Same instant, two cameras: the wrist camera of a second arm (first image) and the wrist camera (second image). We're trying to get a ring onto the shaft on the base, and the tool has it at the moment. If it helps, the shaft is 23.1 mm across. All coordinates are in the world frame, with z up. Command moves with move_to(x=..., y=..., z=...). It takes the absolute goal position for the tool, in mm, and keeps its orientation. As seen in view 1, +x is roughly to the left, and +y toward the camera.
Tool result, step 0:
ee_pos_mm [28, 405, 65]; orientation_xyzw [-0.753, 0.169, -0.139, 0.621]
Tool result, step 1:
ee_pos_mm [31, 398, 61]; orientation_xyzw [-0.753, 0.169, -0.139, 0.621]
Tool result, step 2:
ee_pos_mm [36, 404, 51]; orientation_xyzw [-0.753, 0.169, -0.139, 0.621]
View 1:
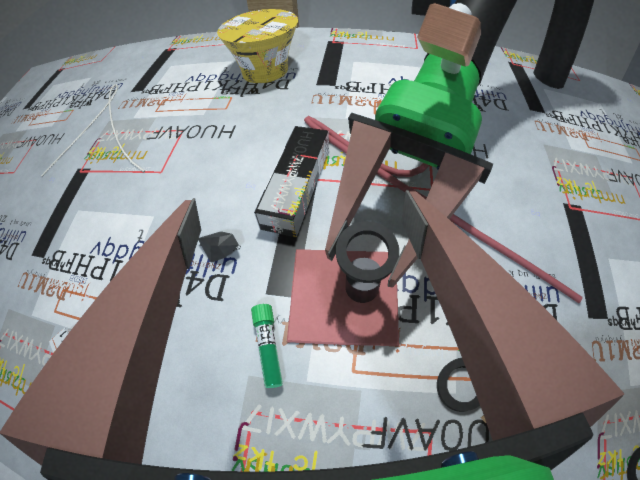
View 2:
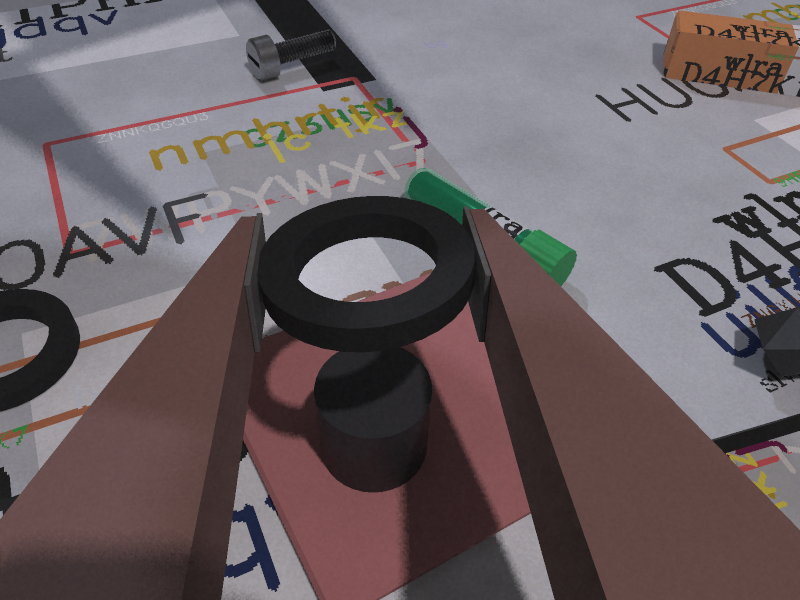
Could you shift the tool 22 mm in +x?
move_to(x=58, y=404, z=51)
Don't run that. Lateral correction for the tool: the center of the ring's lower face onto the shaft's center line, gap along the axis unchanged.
move_to(x=36, y=403, z=51)
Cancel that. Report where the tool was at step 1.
[31, 398, 61]
